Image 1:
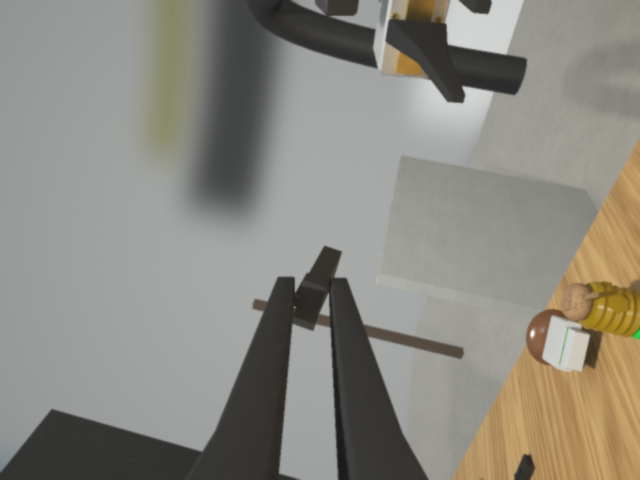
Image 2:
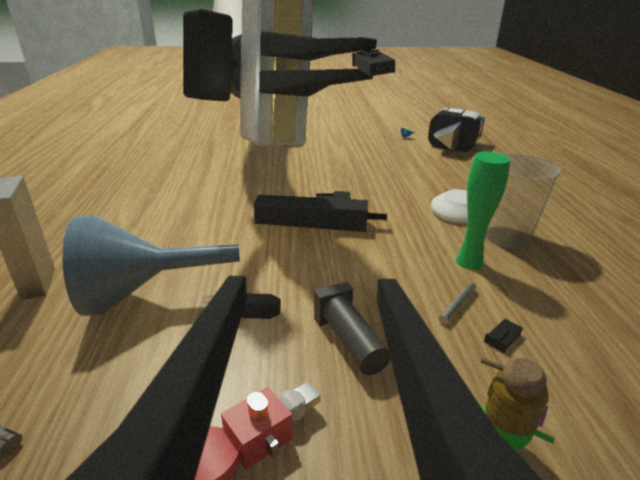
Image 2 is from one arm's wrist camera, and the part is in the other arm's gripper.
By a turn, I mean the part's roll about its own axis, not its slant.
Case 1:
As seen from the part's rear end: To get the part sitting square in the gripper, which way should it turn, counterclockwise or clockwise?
Counterclockwise
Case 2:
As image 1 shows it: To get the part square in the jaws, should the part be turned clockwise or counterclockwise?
Counterclockwise
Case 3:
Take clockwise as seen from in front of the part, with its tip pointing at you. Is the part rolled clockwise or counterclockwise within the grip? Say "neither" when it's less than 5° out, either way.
Counterclockwise
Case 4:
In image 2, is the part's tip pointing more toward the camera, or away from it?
Toward
